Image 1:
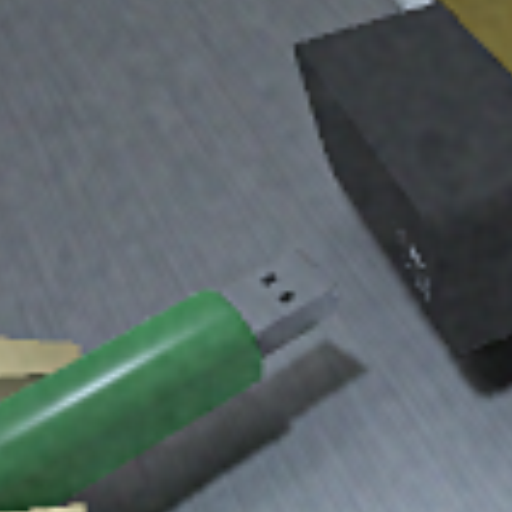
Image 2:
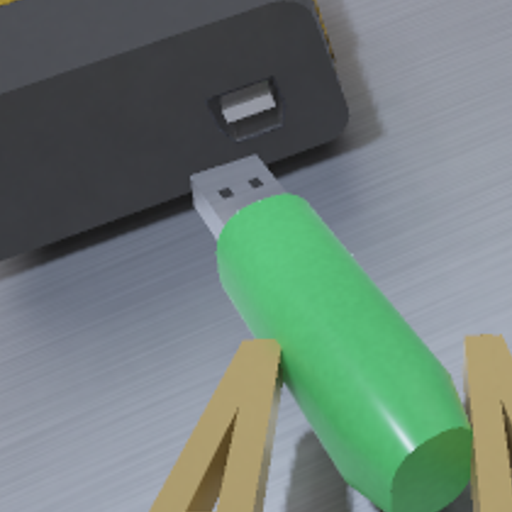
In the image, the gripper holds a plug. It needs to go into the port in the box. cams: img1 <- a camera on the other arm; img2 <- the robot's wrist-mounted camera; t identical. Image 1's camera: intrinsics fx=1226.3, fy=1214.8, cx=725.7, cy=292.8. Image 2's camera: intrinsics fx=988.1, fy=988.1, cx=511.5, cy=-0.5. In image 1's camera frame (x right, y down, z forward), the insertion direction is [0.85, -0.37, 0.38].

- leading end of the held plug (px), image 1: (319, 284)
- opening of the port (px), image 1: (413, 264)
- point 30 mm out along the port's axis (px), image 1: (173, 355)
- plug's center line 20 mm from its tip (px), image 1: (175, 368)
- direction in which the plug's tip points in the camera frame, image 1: [0.65, -0.50, 0.57]
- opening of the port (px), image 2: (249, 111)
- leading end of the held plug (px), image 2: (225, 189)
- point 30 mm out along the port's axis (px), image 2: (281, 282)
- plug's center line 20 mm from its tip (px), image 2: (295, 285)
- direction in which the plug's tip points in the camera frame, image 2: [-0.58, -0.37, 0.73]
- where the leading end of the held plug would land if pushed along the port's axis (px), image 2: (218, 132)
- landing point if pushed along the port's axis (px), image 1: (402, 252)
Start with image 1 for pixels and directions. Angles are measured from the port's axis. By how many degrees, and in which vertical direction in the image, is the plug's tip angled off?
10° up
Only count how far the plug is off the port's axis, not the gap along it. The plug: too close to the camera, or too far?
Too far
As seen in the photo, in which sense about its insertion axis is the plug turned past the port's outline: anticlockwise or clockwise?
clockwise
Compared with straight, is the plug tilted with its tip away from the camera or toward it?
It's tilted with its tip away from the camera.
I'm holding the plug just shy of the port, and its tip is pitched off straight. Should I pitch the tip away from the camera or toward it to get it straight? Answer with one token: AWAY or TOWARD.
TOWARD
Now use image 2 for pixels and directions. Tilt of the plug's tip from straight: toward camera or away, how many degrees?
Away, 5°
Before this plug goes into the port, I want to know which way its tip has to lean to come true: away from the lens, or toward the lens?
Toward the lens
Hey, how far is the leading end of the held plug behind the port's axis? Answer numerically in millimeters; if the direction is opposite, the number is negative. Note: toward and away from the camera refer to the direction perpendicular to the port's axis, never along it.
+2
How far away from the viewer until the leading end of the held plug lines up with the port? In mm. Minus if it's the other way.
-2
